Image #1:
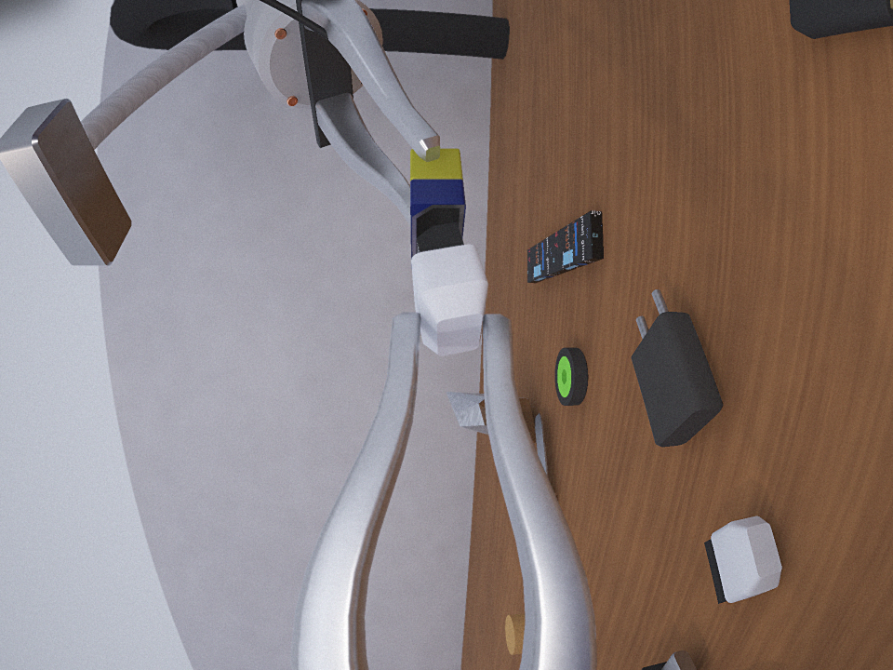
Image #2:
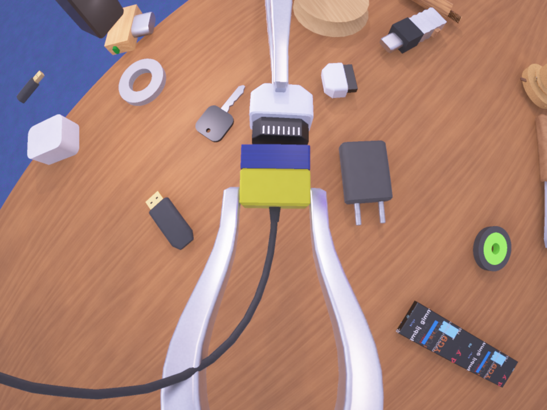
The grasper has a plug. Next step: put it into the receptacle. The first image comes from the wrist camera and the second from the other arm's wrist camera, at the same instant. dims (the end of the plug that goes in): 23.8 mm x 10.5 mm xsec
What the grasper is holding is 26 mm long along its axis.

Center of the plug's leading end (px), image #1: (436, 254)
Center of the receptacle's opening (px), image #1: (436, 239)
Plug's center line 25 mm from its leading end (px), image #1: (458, 332)
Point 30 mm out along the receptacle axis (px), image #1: (441, 334)
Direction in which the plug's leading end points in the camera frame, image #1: [-0.22, -0.85, 0.49]
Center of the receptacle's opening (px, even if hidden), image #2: (275, 149)
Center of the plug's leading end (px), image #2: (280, 141)
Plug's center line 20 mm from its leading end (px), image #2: (281, 101)
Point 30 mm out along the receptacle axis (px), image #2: (276, 85)
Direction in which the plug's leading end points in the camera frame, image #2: [-0.03, 0.96, -0.27]
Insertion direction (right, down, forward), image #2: [-0.01, 1.00, -0.10]
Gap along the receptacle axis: 4 mm
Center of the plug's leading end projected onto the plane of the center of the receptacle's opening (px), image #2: (280, 149)
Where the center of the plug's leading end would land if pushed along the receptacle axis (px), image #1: (436, 244)
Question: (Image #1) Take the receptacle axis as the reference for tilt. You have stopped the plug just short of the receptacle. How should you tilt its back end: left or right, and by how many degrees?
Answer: Left, 9.9°
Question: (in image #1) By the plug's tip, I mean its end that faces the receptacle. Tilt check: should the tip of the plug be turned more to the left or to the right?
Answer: right
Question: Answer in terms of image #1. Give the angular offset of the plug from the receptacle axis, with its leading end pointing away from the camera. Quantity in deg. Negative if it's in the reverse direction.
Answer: -1.4
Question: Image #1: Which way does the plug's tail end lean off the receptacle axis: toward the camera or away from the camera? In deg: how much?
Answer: Away, 1.4 degrees
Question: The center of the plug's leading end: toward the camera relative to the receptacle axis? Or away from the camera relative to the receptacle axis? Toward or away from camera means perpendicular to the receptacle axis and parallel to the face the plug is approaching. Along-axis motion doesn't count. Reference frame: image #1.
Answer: Away
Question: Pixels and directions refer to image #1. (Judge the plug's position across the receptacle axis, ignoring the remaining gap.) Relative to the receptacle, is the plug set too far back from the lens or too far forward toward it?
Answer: Too far back from the lens, 2 mm.
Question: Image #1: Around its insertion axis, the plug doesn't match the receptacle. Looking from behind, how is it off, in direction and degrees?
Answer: Counter-clockwise by 2.4°
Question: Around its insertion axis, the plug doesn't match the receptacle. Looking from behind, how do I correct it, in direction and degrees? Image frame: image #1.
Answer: Clockwise by 2.4°
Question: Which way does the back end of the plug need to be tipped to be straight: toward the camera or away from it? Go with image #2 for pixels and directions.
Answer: The back end needs to be tipped toward the camera.
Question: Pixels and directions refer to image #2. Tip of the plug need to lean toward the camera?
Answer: No
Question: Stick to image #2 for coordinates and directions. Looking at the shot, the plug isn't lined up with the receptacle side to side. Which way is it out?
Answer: Right
